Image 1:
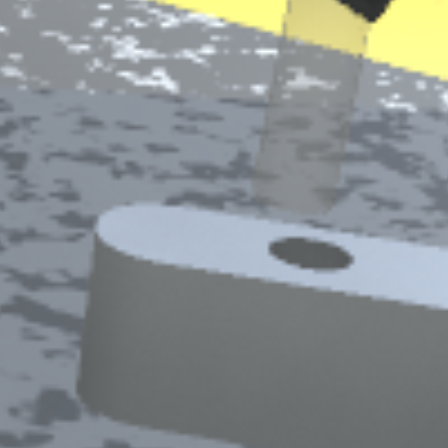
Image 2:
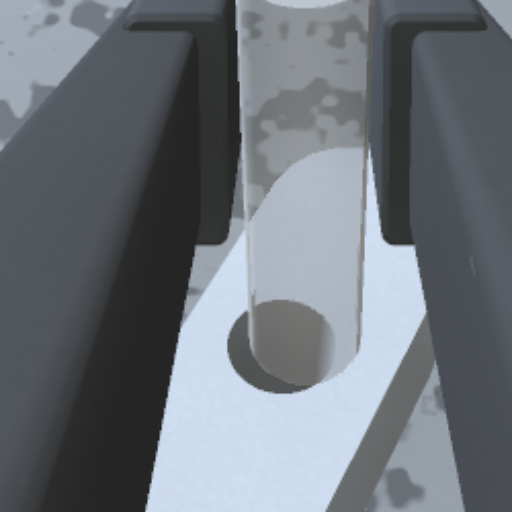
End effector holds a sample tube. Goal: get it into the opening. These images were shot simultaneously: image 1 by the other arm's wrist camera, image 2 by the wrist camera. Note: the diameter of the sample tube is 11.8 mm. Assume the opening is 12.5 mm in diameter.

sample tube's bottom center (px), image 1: (291, 202)
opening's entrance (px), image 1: (310, 254)
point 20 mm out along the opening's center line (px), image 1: (331, 124)
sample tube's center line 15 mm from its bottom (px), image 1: (311, 101)
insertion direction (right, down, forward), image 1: [-0.11, 0.94, 0.33]
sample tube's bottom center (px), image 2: (305, 343)
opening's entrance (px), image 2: (282, 345)
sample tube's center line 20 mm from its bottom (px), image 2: (305, 218)
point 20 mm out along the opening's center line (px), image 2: (288, 239)
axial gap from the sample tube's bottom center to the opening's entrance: 9.0 mm
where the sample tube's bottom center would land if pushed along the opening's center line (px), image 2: (301, 387)
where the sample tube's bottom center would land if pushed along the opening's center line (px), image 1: (282, 260)
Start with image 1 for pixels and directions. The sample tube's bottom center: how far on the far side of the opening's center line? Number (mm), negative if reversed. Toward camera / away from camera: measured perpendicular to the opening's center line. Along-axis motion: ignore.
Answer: -4.3
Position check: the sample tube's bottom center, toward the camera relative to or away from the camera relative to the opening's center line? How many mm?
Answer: toward, 4.3 mm
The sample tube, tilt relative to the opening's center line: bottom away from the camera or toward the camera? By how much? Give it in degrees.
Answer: toward, 4 deg
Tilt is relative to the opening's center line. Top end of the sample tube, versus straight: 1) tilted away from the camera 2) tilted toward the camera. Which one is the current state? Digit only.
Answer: 1
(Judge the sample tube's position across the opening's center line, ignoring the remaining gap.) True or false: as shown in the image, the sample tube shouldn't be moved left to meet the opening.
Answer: True
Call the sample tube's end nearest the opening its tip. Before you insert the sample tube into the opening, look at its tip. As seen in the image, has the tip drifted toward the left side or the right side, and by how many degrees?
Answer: The left side, 2 degrees
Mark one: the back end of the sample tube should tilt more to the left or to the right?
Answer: left
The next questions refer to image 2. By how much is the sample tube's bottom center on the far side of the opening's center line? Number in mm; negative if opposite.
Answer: -5.3
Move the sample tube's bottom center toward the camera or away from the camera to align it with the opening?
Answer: away
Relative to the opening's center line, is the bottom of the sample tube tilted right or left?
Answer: right
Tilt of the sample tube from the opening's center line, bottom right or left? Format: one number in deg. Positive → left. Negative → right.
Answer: -3
